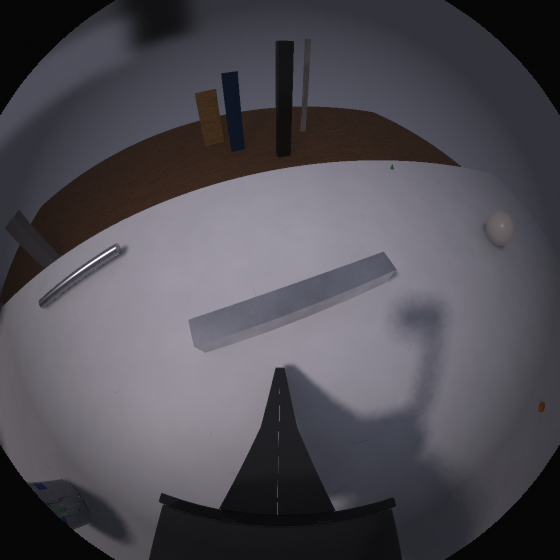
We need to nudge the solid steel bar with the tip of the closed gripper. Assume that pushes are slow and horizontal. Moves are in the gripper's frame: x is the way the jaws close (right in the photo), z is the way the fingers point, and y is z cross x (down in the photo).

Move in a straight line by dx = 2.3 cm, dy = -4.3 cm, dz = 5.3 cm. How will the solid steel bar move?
It slides along with almost no turn.

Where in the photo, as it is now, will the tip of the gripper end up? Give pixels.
(307, 292)

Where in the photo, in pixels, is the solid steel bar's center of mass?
(302, 300)

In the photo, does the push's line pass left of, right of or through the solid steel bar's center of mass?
Through it
